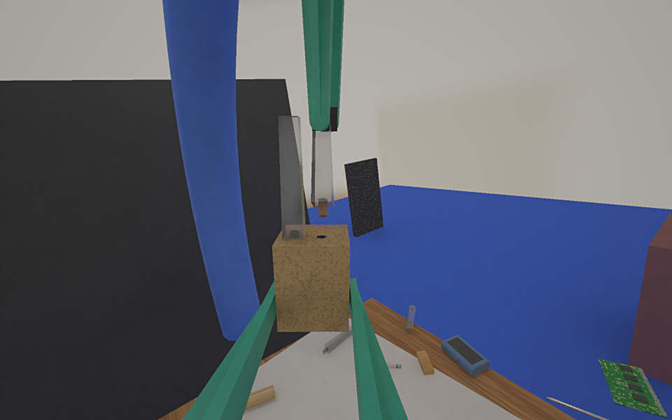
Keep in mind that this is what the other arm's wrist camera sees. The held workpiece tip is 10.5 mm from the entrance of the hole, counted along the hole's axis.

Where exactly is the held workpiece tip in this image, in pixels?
(322, 216)
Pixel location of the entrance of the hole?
(321, 236)
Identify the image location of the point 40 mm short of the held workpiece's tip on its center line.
(322, 147)
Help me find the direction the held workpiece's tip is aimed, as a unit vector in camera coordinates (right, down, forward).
[0.03, 0.95, -0.31]
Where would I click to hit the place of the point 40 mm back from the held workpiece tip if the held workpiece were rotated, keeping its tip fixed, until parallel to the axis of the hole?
(322, 135)
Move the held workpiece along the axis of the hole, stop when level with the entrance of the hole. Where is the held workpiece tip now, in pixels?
(323, 235)
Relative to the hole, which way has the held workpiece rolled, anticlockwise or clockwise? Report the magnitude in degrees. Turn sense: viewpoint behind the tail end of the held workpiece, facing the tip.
Can't tell exactly from this view: probably between 33° clockwise and 16° anticlockwise. A closer look or another angle would help.
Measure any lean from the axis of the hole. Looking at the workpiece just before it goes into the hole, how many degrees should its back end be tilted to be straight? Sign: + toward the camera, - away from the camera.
+32°
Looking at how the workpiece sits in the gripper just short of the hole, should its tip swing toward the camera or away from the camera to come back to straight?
Its tip should swing 32° away from the camera.
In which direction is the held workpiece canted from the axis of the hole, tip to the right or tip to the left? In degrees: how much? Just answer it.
0°
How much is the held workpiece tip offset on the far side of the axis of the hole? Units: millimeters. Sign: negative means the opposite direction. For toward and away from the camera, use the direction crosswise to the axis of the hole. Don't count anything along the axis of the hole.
2.0
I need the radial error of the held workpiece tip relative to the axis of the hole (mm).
2.2 mm
